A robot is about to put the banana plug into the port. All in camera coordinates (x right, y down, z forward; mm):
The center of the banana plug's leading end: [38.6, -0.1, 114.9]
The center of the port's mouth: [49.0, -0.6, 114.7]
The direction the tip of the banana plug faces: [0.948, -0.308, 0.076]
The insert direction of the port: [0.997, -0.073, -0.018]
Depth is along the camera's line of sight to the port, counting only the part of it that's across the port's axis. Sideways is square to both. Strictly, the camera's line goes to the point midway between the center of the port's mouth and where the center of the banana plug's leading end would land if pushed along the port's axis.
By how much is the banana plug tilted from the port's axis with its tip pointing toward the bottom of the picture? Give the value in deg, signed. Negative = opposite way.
-14
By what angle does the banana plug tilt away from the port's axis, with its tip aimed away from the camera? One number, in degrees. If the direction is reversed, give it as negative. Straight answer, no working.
5
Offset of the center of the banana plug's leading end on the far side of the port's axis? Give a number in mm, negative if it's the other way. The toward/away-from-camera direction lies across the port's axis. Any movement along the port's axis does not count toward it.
0.0
